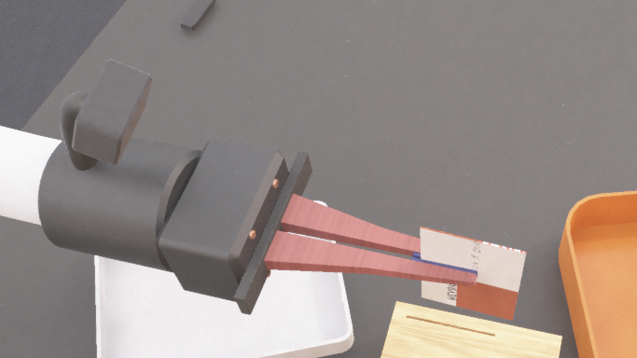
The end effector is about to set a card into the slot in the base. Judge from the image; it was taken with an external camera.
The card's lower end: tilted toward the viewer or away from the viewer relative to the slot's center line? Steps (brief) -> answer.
If it were straight, the card would be seen about 27° from end-on
It's seen about 23° from end-on
Its upper end leans 27 - 23 = 4° toward the viewer, so its lower end points away from the viewer
=> away

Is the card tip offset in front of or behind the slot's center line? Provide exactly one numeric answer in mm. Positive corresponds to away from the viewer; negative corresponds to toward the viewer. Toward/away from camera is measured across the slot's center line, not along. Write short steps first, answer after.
Lower end at [466, 308], slot at [450, 325]
Gap along the axis ≈ 27.1 mm
Pushed straight in, it lands at [464, 328]
Its miss has a component of 2.1 px toward the viewer
Scale that way ≈ 1.5 px/mm
Offset = 2.1 / 1.5 = 1.4 mm
=> -1.4

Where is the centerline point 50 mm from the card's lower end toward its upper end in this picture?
[470, 271]

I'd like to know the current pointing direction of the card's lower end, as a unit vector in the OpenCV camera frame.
[0.01, 0.50, 0.86]

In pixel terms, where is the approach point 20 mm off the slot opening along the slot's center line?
[451, 310]

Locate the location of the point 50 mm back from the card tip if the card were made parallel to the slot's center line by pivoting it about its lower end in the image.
[471, 265]

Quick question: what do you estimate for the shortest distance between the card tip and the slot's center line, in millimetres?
9.1 mm
